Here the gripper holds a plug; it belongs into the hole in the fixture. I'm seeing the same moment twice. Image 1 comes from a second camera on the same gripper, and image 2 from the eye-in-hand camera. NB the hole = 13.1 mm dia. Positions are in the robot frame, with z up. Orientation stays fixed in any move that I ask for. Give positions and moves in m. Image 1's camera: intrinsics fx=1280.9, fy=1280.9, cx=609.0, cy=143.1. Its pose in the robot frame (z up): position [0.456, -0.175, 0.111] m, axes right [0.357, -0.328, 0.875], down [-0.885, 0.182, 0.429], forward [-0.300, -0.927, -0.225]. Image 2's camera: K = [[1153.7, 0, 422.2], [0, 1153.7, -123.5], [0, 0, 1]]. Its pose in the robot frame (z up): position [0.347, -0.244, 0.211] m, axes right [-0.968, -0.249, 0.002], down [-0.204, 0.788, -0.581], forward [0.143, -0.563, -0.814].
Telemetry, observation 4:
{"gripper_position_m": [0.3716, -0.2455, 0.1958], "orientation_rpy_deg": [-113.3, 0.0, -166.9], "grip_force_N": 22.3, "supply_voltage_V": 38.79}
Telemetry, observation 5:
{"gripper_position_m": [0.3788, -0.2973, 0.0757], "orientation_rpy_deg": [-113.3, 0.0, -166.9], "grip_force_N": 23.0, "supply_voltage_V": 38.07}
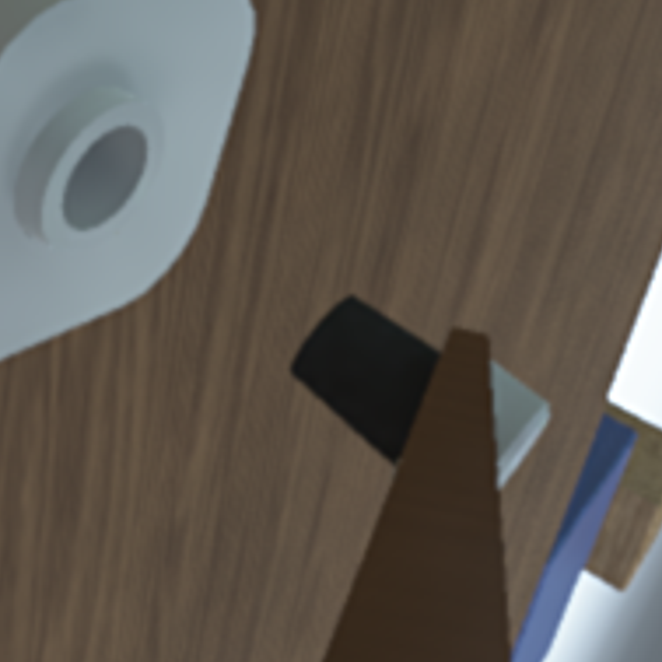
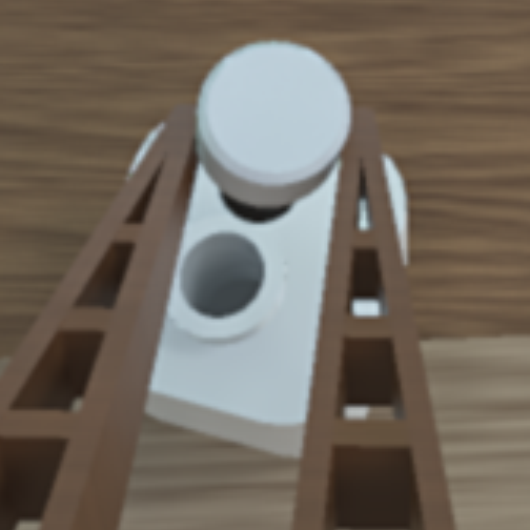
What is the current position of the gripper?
[0.3788, -0.2973, 0.0757]
